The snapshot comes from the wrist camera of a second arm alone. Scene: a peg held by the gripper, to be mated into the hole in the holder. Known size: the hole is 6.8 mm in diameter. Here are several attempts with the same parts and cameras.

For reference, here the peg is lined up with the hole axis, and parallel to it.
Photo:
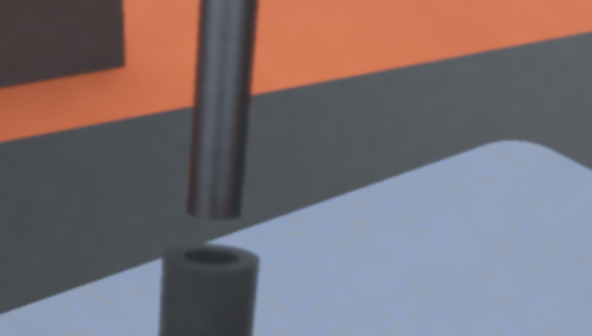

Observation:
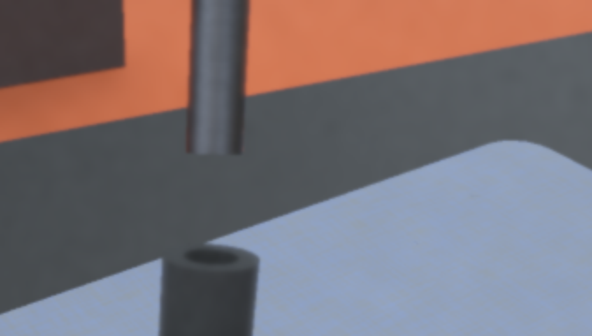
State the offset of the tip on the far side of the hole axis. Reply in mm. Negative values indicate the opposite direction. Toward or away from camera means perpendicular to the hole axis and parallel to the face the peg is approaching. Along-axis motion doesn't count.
-1.2

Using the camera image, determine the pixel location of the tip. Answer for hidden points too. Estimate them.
(214, 153)

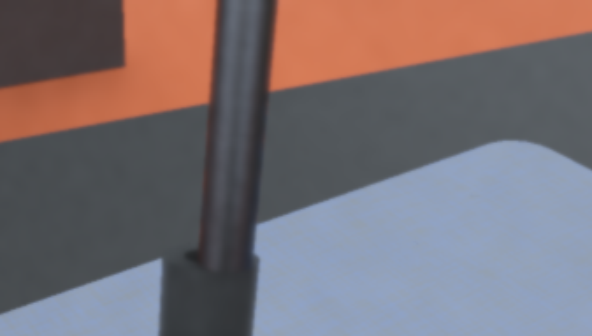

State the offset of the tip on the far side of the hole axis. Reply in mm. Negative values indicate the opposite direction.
-3.3

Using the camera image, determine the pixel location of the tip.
(225, 264)

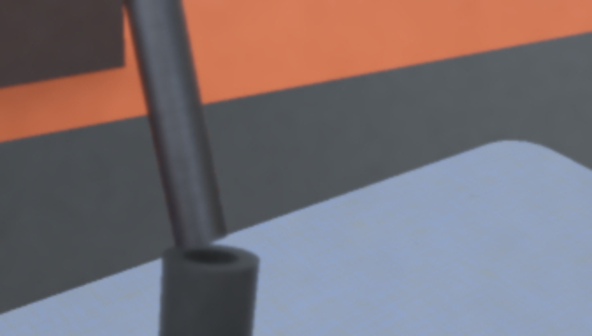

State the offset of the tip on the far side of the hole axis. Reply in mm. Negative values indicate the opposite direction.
0.2

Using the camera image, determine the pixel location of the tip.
(201, 240)

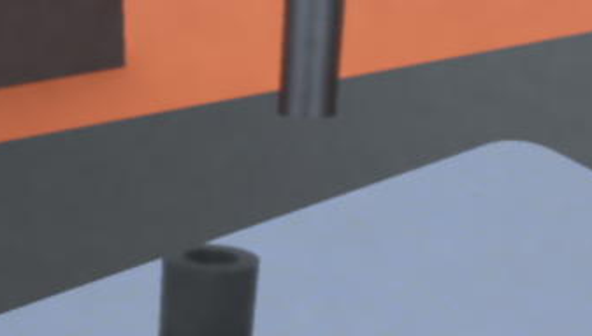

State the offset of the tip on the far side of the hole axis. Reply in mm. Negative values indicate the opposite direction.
-1.6

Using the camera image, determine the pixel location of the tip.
(306, 114)

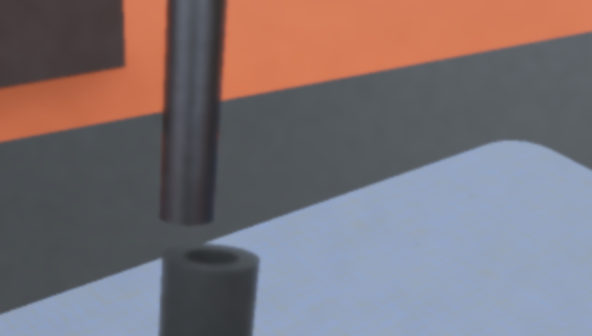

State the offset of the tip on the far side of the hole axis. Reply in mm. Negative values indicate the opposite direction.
-0.9

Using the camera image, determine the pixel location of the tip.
(186, 217)

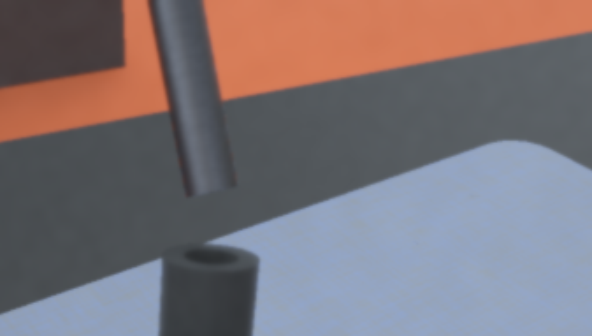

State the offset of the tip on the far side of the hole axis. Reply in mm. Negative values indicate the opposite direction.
3.8

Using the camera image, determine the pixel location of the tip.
(212, 191)

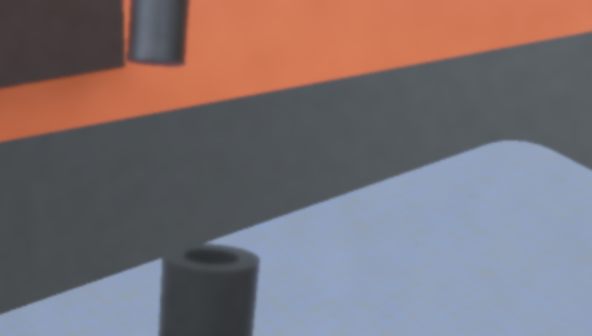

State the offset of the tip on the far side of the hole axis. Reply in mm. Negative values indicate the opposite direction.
-0.4

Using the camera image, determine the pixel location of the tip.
(155, 62)
